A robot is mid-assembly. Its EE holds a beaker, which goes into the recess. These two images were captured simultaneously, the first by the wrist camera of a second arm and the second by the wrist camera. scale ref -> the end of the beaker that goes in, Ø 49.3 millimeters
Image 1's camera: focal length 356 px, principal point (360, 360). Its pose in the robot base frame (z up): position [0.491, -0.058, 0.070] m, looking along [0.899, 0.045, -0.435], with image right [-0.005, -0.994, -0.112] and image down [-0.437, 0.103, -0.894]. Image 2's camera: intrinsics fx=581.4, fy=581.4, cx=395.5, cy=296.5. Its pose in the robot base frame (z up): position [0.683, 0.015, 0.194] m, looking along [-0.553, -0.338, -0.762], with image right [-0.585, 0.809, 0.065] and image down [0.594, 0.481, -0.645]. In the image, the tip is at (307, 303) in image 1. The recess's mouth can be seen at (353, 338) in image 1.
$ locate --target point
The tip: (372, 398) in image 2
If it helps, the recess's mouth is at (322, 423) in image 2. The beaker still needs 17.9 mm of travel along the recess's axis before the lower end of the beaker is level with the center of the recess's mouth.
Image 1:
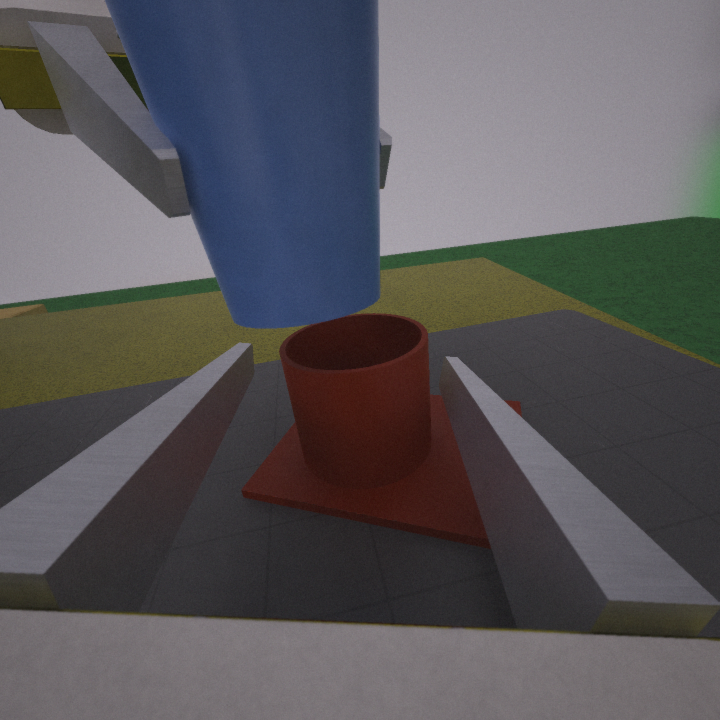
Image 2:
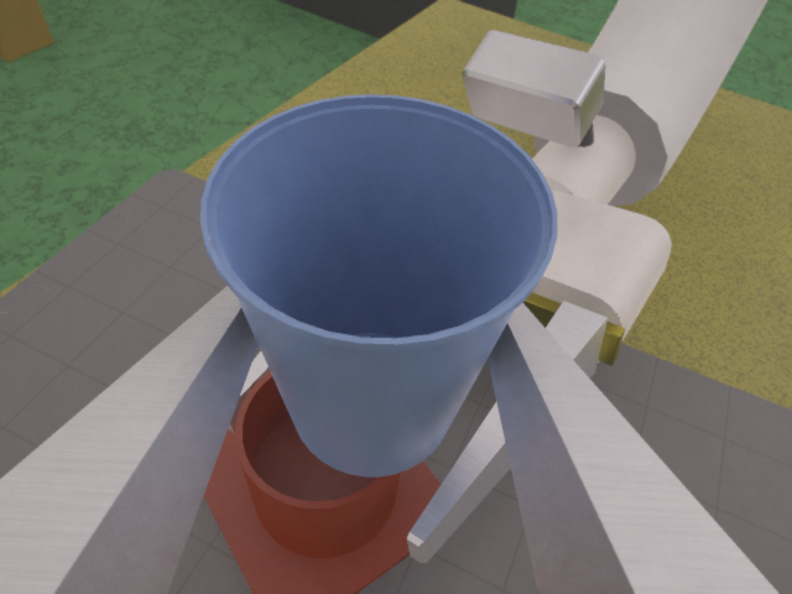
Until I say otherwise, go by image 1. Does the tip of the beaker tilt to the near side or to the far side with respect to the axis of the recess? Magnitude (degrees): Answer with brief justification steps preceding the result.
Tip at (307, 303)
50 mm back along its center line: (274, 130)
If it were straight, that would be at (275, 129)
The difference has a component of 1.4 px to the far side
At about 0.66 px/mm, that's 1.4 / 0.66 = 2.1 mm
Its top leans asin(2.1 / 50) = 2° that way, so its tip points to the near side
Final answer: near side, 2°

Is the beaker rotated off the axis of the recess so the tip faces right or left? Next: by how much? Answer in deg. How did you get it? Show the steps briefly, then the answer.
Tip at (307, 303)
50 mm back along its center line: (274, 130)
If it were straight, that would be at (275, 129)
The difference has a component of 2.0 px left
At about 3.62 px/mm, that's 2.0 / 3.62 = 0.6 mm
Its top leans asin(0.6 / 50) = 1° that way, so its tip points right
Final answer: right, 1°

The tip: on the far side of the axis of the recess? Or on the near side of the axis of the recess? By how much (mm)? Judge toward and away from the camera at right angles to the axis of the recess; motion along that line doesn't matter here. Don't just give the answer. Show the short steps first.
Image 1: tip at (307, 303), recess at (353, 338)
Image 2: tip at (372, 398), recess at (322, 423)
Let g be the gap along the axis, d the offset away from image 1's camera, and s the offset to the right in image 1
s ≈ -14.1 mm
In image 1 it looks 13.4 mm out along the axis: 0.93 g + 0.38 d + 0.02 s = 13.4
In image 2 it looks 6.2 mm out along the axis: 0.47 g - 0.7 d + 0.53 s = 6.2
Solving: g = 17.8 mm, d = -7.6 mm
Final answer: near side, 7.6 mm

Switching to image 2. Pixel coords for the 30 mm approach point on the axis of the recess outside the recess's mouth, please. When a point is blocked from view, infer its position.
(319, 374)

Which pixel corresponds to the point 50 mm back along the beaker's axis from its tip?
(377, 299)

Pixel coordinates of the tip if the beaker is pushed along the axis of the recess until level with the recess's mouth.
(370, 426)

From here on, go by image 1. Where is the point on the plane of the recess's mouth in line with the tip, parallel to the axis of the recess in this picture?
(316, 351)

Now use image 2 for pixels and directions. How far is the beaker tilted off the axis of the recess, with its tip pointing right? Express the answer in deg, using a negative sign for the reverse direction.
1
